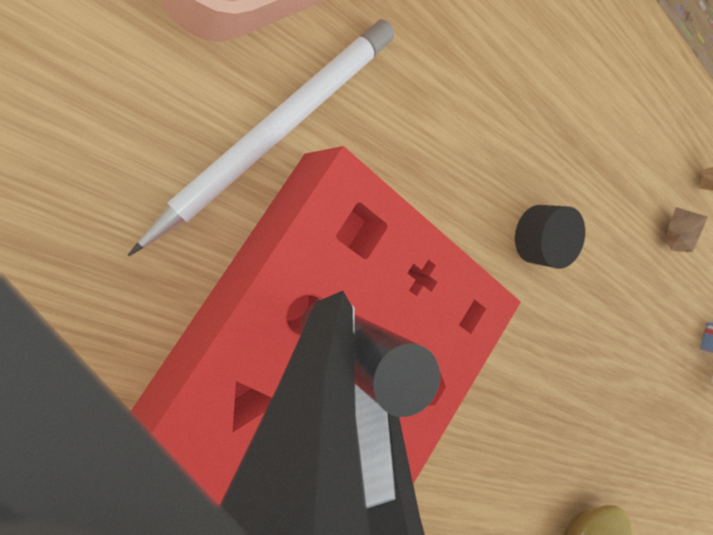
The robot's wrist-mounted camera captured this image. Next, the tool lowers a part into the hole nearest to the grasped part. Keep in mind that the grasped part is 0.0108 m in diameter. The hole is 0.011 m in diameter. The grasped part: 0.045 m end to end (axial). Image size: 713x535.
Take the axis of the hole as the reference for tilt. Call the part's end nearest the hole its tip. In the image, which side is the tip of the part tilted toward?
Right

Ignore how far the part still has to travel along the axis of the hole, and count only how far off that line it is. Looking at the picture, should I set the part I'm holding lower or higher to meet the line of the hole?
lower

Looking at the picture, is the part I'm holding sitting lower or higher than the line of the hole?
higher

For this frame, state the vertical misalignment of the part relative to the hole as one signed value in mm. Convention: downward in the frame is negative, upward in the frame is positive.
+1 mm

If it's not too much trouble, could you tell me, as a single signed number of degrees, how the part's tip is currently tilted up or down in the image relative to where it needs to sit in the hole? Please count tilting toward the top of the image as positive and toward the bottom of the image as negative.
-7°

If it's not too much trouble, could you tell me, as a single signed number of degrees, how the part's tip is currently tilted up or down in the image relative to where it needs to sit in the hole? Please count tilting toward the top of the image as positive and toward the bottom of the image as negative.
-7°

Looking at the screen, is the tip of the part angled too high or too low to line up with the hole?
Too low
